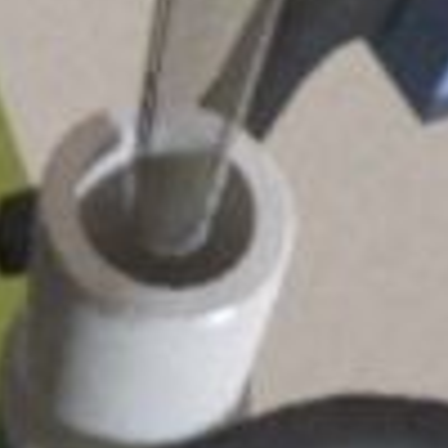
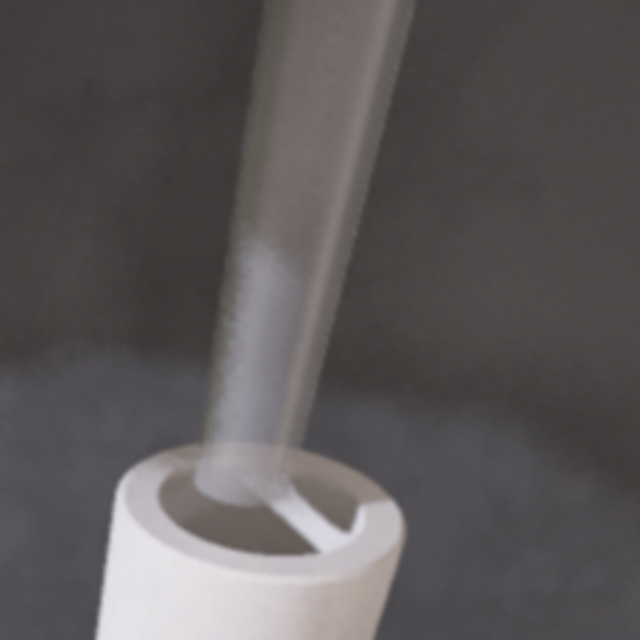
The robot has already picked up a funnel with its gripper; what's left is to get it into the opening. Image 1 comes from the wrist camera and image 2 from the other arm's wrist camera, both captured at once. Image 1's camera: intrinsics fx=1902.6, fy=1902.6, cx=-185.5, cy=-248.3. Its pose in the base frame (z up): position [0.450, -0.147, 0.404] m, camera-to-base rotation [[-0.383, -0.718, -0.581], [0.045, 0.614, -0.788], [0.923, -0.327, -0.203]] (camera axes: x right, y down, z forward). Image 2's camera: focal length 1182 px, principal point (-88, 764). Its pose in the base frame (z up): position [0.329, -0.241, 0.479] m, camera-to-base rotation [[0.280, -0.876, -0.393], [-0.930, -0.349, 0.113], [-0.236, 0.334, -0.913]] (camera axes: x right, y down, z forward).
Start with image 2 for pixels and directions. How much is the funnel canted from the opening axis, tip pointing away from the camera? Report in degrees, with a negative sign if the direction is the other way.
-0.3
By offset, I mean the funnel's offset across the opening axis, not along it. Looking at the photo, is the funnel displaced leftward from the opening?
Yes
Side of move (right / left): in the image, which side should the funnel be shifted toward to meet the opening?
Right
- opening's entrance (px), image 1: (166, 205)
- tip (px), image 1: (165, 217)
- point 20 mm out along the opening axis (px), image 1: (196, 78)
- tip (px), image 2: (241, 483)
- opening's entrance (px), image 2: (259, 503)
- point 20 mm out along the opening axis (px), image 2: (322, 222)
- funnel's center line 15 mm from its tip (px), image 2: (282, 277)
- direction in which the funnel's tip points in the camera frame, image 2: [0.00, 0.76, 0.65]
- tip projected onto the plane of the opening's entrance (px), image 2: (238, 497)
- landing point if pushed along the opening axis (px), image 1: (163, 223)
